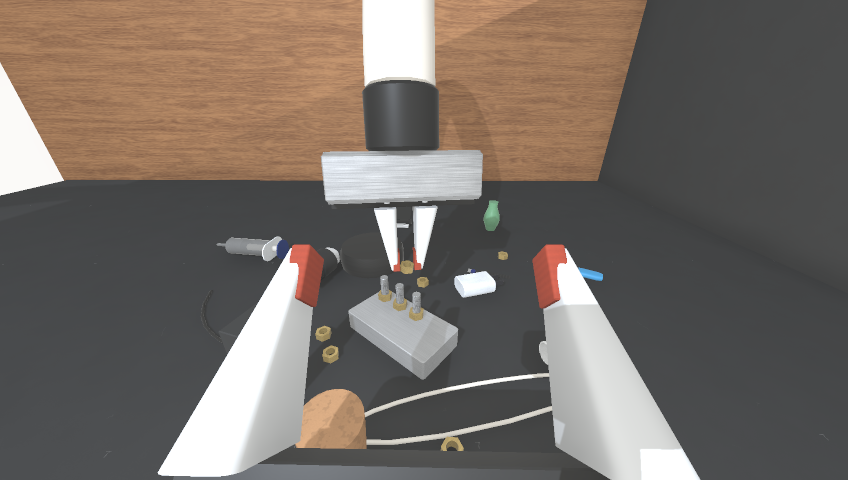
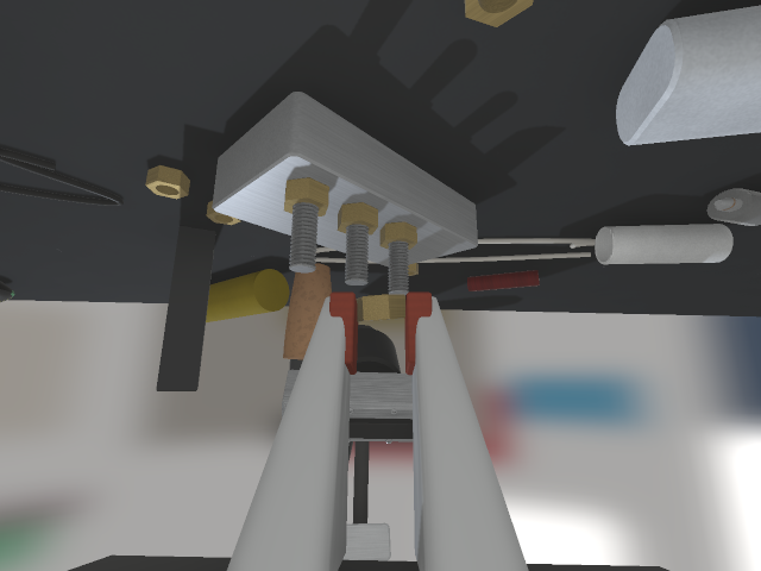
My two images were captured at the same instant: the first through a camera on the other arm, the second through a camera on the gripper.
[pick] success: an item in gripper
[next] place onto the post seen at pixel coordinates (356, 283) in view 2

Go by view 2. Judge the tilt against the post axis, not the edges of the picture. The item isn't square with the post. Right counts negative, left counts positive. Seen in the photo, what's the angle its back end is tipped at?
-4°
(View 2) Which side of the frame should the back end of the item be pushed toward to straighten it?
Left
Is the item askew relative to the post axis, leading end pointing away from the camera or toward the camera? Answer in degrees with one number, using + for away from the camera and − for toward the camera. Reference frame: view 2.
-8
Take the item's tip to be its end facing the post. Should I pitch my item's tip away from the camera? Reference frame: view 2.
Yes.
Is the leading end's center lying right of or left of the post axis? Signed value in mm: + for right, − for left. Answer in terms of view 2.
8
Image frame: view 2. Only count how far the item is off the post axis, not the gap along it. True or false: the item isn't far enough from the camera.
True
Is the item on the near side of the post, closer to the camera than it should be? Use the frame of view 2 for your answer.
Yes
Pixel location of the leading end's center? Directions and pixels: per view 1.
(406, 269)
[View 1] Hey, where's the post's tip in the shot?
(399, 285)
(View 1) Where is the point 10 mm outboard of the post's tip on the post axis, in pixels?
(399, 276)
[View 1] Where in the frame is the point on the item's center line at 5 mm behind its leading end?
(407, 266)
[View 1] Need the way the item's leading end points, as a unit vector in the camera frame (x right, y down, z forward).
[-0.10, 0.83, 0.54]
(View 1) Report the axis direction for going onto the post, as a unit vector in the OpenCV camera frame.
[-0.01, 0.90, 0.44]
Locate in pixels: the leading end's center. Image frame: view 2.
(380, 296)
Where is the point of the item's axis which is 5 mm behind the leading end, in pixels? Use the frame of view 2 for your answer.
(381, 313)
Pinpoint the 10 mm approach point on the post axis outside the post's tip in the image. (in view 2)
(355, 312)
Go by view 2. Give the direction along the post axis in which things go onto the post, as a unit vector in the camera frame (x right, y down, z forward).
[0.01, -0.97, 0.24]
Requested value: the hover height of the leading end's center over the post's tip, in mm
8
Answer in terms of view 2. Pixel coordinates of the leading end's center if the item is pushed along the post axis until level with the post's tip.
(380, 270)
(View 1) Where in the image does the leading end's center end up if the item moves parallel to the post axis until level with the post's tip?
(406, 276)
